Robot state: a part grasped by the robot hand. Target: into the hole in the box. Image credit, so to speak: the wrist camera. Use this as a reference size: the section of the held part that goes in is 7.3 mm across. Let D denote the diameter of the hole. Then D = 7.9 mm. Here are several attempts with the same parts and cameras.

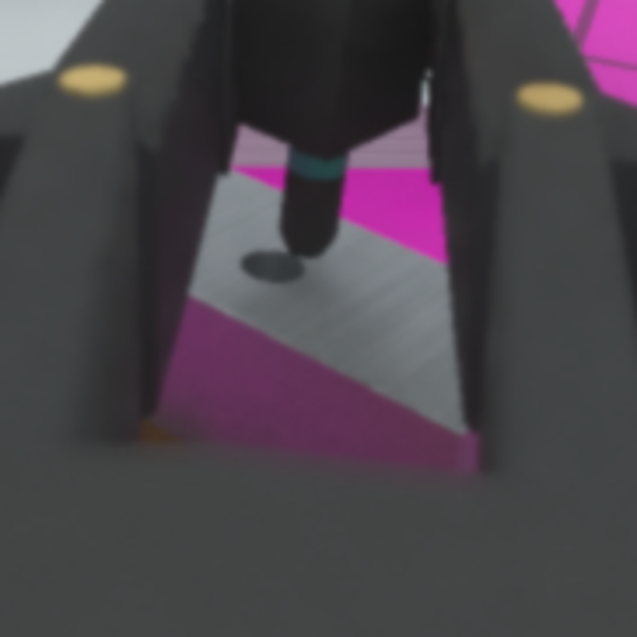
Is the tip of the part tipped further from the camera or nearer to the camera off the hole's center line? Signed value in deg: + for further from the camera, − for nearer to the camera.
0
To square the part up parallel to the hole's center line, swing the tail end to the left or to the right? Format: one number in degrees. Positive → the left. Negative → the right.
1
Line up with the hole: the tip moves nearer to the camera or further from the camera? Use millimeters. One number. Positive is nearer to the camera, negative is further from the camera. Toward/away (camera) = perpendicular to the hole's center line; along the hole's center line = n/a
2.1

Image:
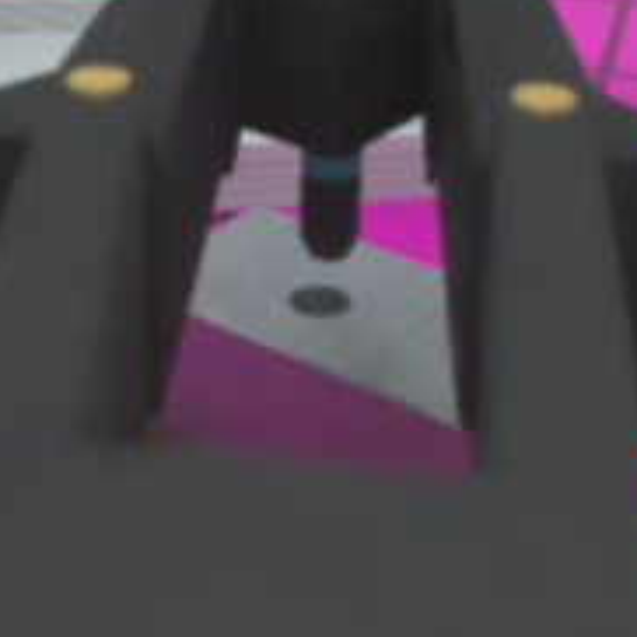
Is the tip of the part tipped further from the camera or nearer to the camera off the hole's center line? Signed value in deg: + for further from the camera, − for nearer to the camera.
0
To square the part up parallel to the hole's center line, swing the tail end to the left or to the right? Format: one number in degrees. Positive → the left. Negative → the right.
0
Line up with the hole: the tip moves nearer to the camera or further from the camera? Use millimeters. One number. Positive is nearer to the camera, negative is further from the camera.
-1.2

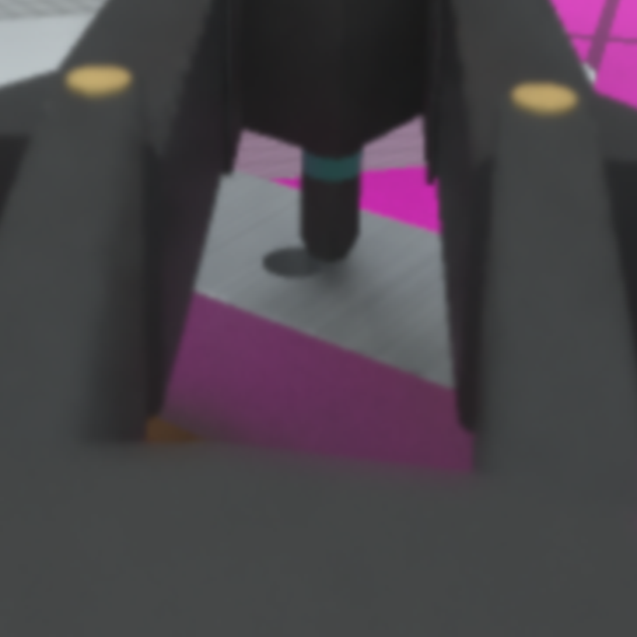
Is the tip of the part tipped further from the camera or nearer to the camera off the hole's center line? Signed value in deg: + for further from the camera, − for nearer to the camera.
0
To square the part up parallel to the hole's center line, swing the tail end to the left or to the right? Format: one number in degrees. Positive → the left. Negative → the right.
2
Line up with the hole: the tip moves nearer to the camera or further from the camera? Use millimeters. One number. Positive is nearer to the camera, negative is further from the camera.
1.9

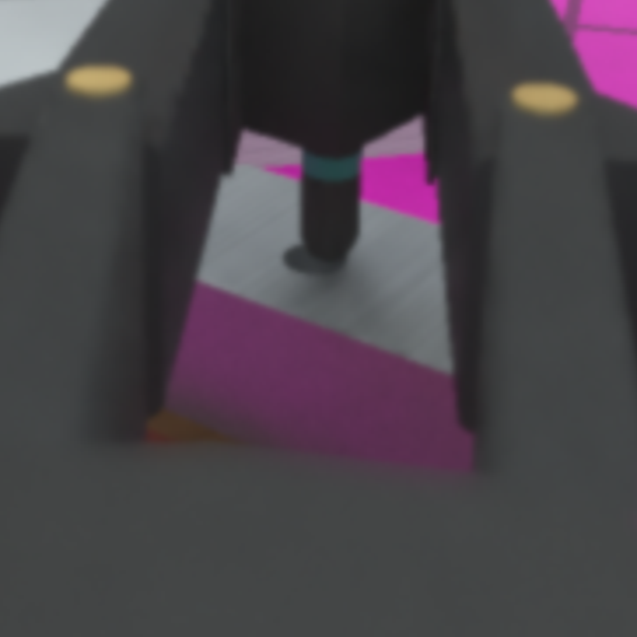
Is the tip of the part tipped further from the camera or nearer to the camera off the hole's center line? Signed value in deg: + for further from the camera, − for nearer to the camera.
-1
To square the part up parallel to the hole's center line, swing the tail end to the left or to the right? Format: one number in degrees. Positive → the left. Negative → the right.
0
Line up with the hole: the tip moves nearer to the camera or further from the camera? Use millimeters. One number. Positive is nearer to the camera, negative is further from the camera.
1.2

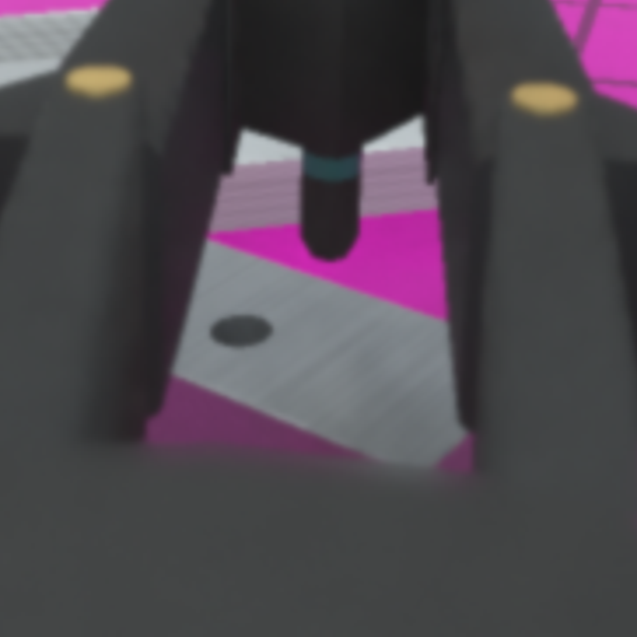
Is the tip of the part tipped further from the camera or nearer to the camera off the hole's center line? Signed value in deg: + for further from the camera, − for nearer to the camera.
0
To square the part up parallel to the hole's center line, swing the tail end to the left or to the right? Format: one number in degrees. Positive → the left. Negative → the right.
3
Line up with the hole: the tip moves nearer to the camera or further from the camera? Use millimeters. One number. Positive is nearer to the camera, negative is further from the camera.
-0.8

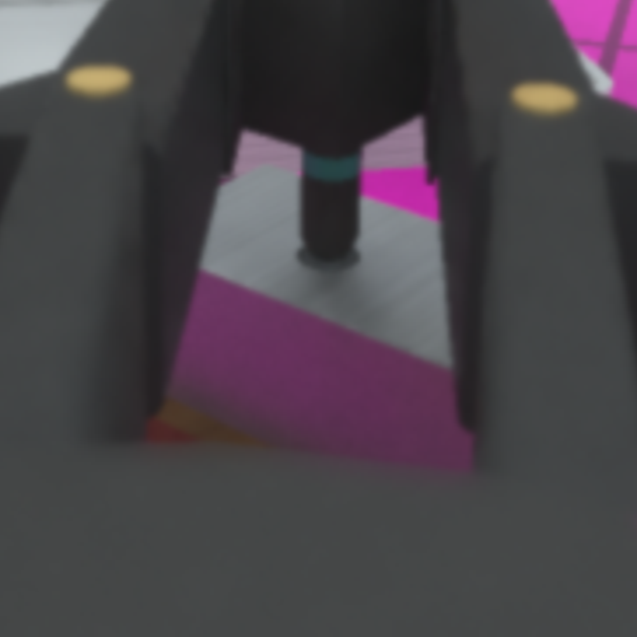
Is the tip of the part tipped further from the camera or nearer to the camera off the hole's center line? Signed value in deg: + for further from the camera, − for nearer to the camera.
0
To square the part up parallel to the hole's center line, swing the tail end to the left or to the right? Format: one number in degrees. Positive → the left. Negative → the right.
0
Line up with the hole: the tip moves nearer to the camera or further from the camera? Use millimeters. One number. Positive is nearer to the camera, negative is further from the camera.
0.0

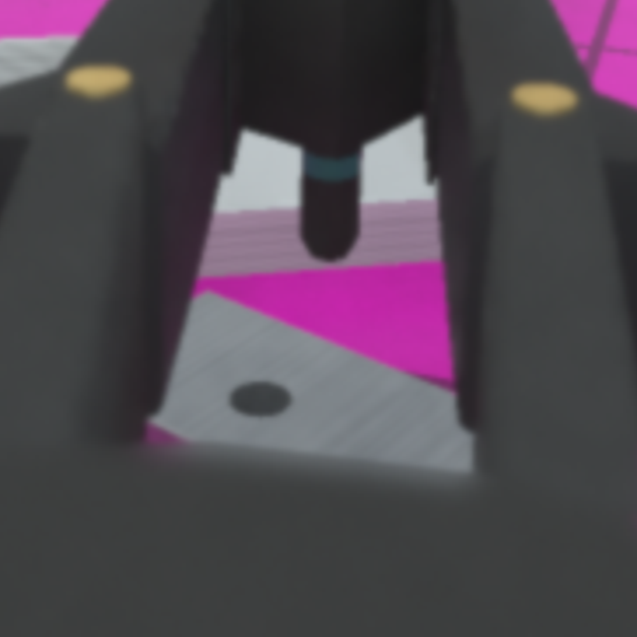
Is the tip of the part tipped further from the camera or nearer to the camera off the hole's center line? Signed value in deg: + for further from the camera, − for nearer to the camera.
0
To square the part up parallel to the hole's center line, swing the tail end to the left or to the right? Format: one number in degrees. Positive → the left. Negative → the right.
0
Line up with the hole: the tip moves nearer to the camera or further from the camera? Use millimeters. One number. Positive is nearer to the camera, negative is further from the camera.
1.9

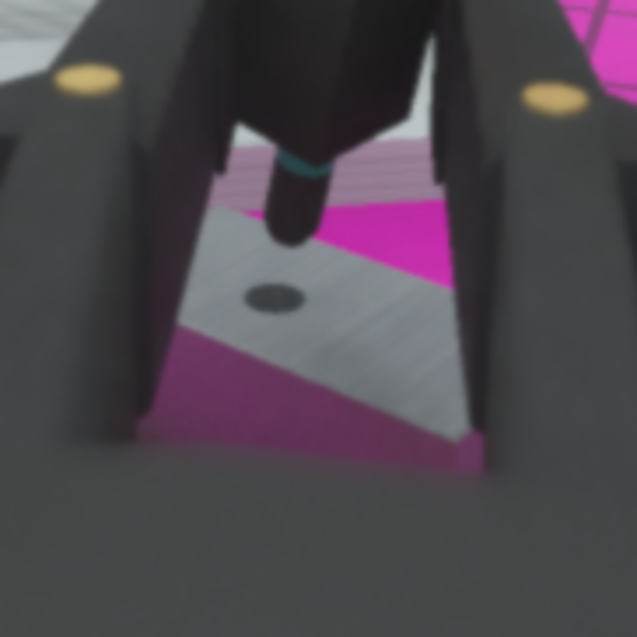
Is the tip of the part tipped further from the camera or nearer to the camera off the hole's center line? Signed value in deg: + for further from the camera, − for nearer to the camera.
8
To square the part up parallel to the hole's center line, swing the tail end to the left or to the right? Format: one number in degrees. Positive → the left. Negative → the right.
9
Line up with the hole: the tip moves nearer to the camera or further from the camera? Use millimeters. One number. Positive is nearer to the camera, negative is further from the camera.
-0.6
